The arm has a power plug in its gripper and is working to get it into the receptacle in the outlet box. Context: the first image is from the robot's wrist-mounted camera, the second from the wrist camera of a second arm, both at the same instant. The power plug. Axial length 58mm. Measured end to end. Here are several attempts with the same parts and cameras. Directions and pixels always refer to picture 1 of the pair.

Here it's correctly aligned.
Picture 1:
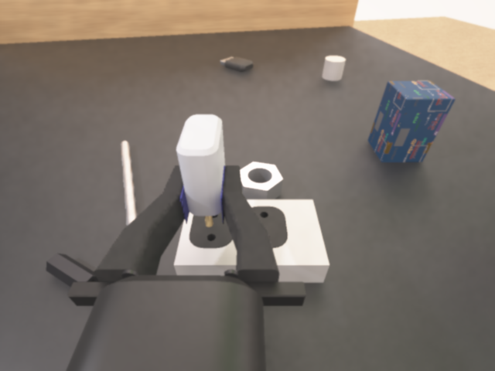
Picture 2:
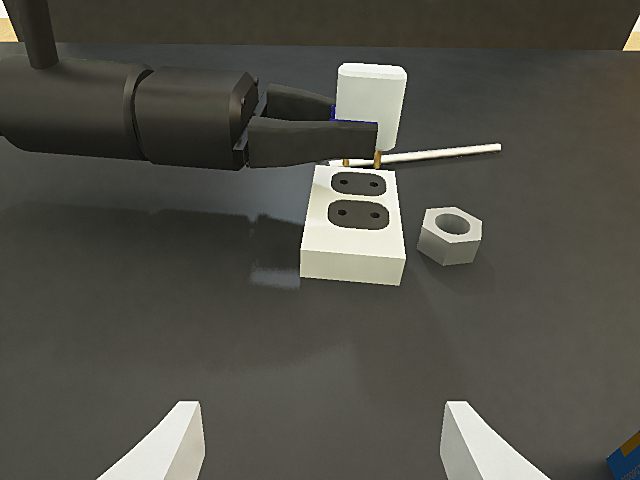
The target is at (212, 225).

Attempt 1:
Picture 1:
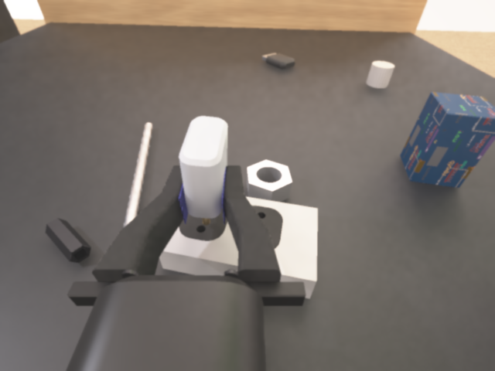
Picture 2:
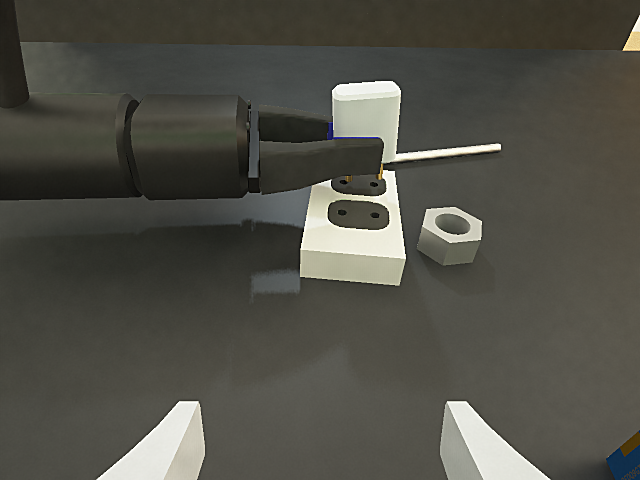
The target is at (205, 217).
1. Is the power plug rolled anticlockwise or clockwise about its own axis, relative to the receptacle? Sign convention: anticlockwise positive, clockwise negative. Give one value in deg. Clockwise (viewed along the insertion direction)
+8

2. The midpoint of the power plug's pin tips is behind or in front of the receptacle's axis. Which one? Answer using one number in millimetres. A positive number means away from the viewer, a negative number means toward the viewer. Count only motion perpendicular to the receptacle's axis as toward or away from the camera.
+2.2

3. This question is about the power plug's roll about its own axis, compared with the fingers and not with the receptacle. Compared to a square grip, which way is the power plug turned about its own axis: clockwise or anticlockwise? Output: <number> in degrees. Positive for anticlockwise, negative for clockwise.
-4

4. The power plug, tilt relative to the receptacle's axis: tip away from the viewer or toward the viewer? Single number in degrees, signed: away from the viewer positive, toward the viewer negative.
+6

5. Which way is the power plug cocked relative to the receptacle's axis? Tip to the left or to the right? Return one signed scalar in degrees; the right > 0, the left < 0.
-1

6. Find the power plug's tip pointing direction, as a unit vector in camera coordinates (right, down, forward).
[-0.07, 0.67, 0.74]

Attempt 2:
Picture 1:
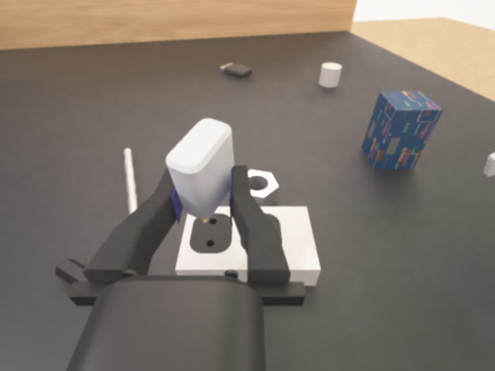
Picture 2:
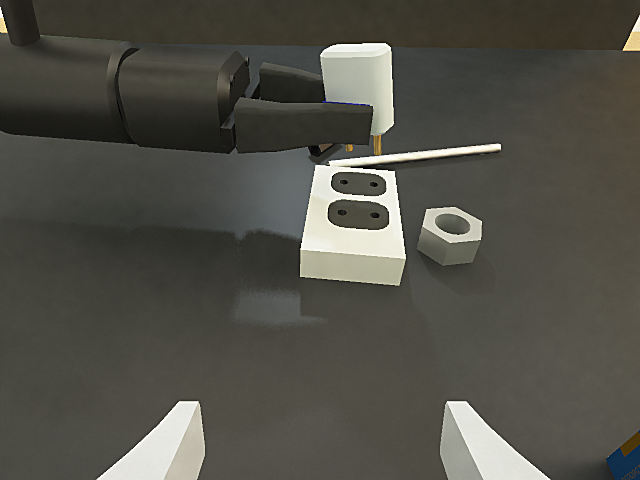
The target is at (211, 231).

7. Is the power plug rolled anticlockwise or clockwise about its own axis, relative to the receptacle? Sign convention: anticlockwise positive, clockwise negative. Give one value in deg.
-27

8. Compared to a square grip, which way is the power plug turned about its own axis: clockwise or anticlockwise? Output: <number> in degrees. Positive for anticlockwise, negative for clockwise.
-27

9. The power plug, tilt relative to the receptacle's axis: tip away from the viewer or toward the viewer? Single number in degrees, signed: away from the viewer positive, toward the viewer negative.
+11

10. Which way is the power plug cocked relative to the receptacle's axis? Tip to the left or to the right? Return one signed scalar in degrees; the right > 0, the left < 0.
+3

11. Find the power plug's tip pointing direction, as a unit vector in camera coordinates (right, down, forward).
[0.02, 0.61, 0.79]

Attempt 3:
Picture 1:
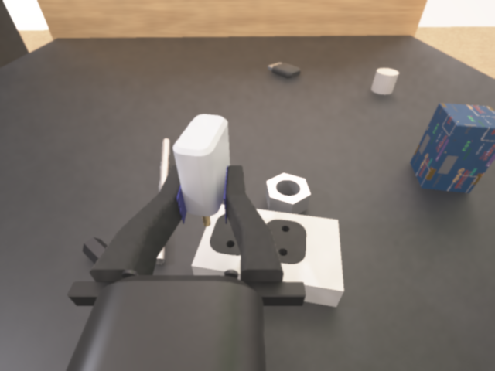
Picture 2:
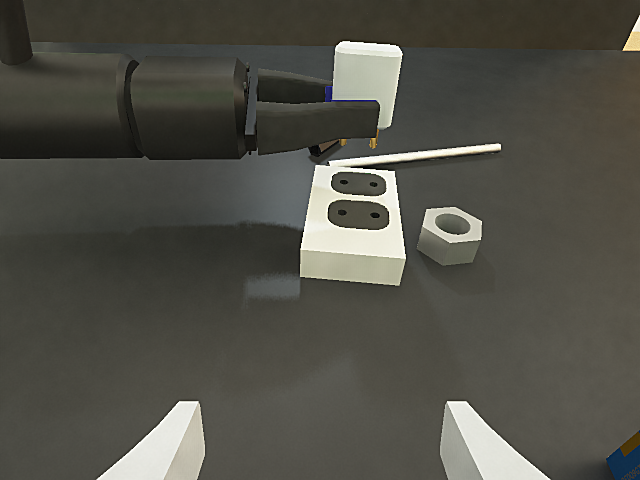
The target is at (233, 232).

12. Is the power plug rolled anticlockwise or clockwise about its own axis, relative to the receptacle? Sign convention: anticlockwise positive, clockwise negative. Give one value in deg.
-1

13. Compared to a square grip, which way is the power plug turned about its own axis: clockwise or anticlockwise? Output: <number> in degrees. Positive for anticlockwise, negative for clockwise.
-12

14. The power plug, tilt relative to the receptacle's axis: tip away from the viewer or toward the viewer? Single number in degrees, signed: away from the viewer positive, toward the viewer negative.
0

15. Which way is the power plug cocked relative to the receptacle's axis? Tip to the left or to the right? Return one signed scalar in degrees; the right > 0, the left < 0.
0

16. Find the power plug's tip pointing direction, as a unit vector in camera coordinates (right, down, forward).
[0.00, 0.75, 0.66]

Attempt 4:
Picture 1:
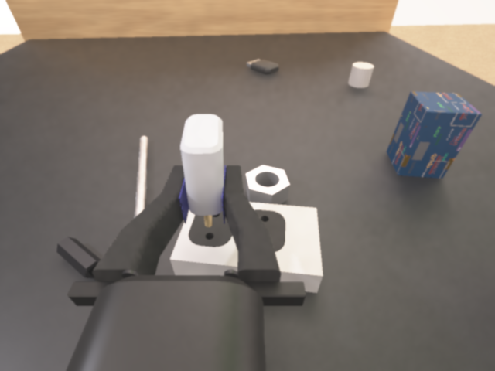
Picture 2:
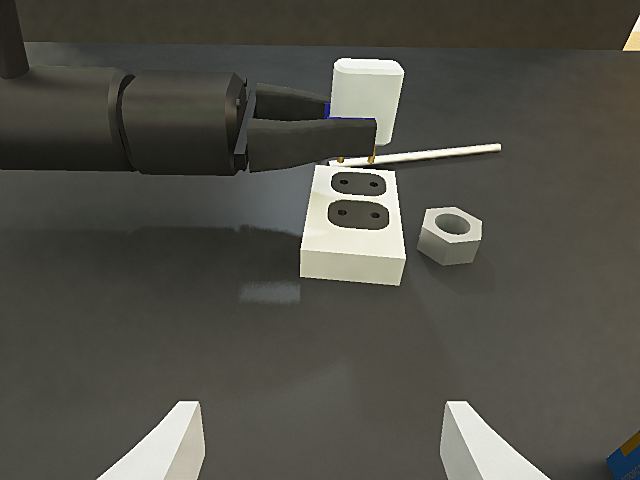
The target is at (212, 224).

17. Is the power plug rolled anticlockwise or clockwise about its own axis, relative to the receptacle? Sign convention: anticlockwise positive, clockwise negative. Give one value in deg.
+11

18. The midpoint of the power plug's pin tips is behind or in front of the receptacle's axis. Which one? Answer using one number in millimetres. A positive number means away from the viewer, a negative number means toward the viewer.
-3.3

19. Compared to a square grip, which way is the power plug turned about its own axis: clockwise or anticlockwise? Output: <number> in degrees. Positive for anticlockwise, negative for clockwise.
+4

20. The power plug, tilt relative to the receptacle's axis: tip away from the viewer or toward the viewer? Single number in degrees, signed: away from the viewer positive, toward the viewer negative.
-1

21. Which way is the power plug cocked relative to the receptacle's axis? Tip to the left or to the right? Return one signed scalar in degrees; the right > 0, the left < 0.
-2

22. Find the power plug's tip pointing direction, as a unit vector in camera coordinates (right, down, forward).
[-0.04, 0.76, 0.64]
